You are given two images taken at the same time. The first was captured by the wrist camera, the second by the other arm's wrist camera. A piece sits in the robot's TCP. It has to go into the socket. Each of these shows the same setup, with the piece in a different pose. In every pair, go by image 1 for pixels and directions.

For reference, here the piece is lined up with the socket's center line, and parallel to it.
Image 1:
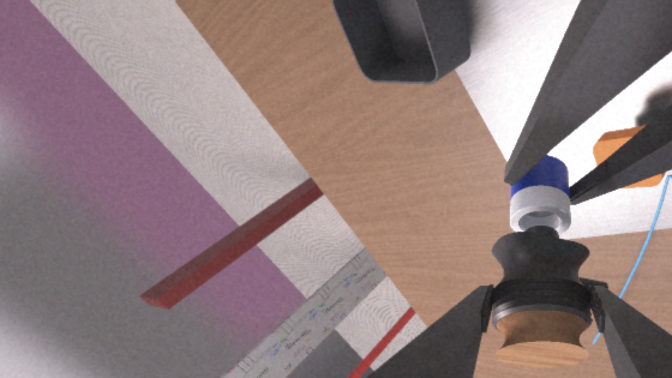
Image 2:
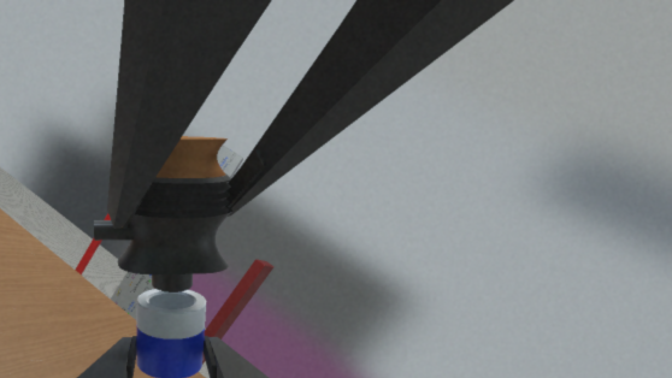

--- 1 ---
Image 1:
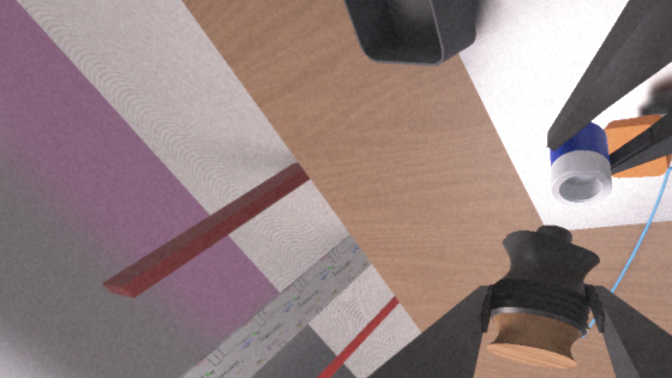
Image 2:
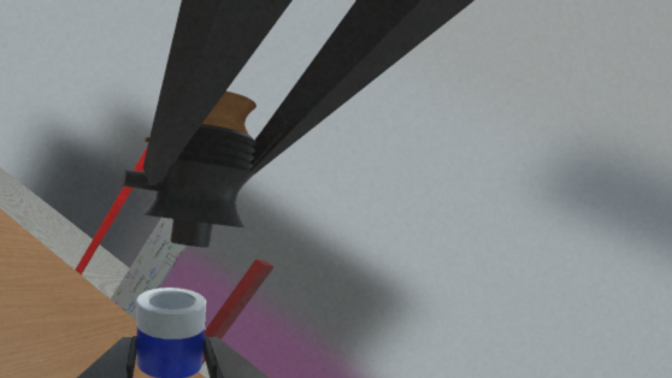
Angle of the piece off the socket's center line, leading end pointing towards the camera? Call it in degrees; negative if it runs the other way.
+4
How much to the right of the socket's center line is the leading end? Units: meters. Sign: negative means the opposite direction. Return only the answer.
-0.0107
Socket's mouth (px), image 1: (581, 189)
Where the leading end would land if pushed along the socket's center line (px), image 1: (553, 197)

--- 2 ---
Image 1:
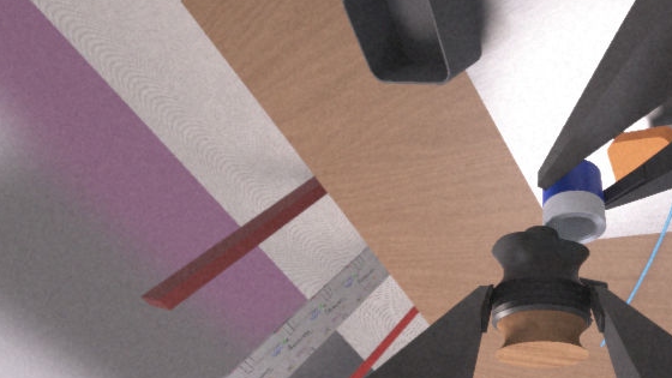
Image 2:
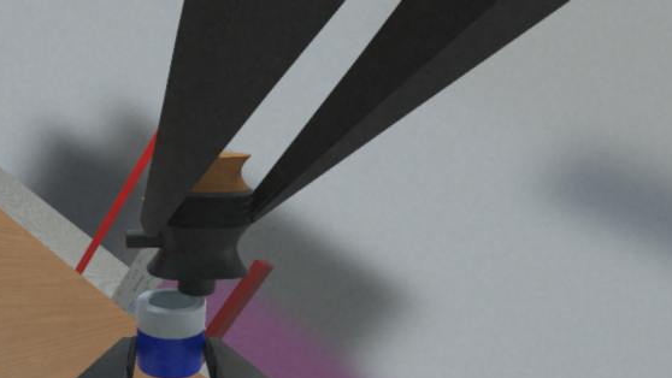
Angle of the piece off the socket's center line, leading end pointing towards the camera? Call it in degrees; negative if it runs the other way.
0
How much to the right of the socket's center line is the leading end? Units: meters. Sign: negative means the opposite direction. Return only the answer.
-0.0125
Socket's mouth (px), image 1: (574, 229)
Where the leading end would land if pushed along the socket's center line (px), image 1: (540, 234)
